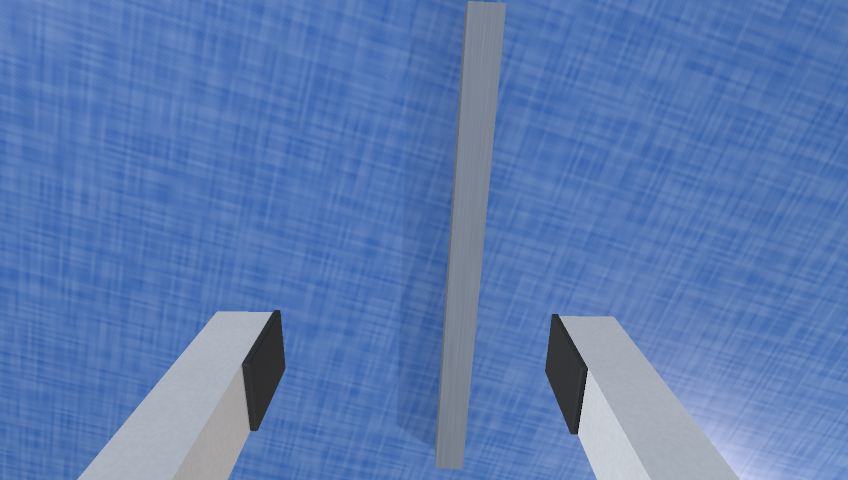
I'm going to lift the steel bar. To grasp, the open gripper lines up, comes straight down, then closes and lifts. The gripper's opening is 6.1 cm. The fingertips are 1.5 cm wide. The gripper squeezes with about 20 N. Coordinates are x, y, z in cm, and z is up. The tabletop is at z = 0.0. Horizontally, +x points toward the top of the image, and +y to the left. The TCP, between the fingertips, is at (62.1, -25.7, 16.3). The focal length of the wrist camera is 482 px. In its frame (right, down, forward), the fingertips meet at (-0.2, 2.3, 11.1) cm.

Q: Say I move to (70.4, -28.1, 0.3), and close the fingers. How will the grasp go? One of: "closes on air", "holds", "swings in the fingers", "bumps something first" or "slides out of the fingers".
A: swings in the fingers

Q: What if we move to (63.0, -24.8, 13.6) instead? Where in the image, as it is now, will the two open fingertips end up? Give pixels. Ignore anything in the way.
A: (272, 256) and (492, 260)

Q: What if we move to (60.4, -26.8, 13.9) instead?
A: (347, 345) and (558, 348)

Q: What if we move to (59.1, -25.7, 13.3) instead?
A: (318, 369) and (515, 372)

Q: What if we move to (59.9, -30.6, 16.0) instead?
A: (489, 407) and (730, 410)

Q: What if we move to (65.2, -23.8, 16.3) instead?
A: (177, 208) and (470, 213)

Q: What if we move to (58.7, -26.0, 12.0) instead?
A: (336, 358) and (517, 361)

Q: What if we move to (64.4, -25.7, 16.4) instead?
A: (270, 247) and (559, 252)
